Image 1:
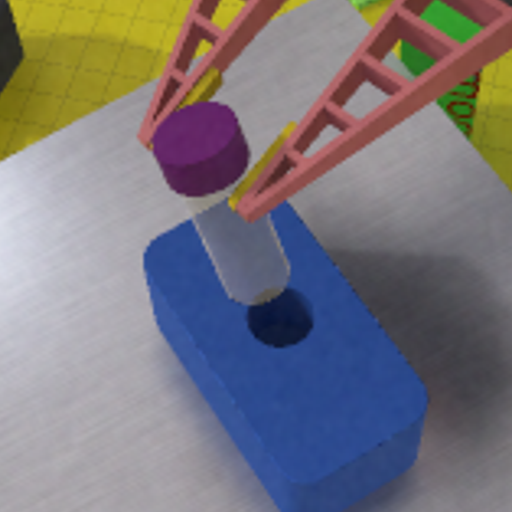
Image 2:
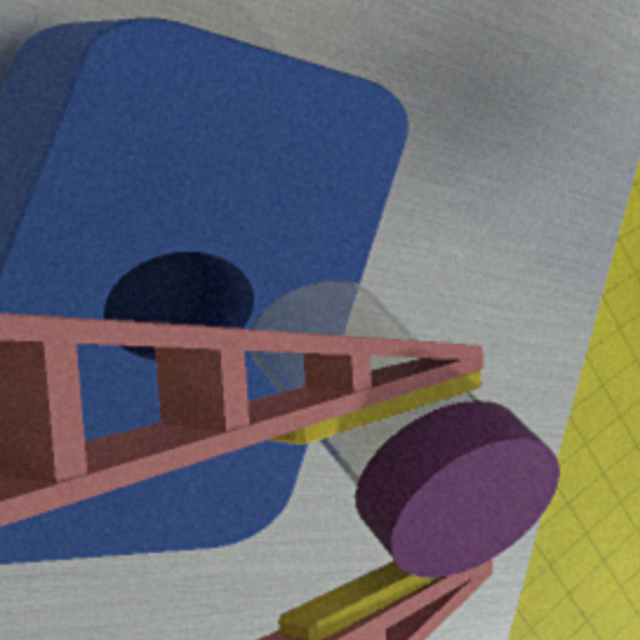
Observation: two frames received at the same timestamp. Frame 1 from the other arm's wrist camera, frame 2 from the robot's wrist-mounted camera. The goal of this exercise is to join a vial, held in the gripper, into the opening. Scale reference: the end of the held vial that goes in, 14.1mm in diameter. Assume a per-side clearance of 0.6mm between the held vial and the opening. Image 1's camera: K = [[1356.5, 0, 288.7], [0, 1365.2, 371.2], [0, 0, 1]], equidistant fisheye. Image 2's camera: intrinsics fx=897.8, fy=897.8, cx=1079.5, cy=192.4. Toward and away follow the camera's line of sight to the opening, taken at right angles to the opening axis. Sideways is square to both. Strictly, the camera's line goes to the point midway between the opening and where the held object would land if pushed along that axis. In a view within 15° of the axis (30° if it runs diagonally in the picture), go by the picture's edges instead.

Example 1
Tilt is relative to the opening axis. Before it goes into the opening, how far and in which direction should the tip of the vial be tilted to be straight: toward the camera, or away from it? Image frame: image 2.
10° away from the camera

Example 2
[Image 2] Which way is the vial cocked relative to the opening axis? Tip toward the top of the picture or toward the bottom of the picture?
up

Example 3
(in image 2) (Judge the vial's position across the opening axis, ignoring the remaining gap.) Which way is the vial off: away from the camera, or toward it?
away

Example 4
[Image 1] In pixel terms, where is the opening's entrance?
(280, 316)

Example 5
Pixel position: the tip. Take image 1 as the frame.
(258, 280)

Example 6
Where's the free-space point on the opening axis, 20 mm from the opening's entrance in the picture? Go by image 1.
(278, 273)

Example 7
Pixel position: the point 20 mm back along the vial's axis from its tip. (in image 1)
(229, 214)

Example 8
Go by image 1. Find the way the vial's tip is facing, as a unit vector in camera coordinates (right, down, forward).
[0.27, 0.60, 0.76]

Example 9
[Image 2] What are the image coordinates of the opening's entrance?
(183, 306)

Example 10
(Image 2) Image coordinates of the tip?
(316, 325)

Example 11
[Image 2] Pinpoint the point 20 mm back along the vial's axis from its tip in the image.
(387, 404)

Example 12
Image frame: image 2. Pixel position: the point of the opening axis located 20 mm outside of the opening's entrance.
(243, 327)

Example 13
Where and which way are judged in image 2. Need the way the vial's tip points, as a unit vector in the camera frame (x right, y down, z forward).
[-0.80, -0.41, 0.44]

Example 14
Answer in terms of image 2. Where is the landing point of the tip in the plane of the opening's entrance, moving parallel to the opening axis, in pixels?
(237, 301)

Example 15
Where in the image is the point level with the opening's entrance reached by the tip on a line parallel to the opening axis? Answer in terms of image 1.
(262, 333)

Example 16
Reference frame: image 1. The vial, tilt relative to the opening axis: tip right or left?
right

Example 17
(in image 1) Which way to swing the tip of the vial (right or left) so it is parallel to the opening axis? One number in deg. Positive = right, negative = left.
-14
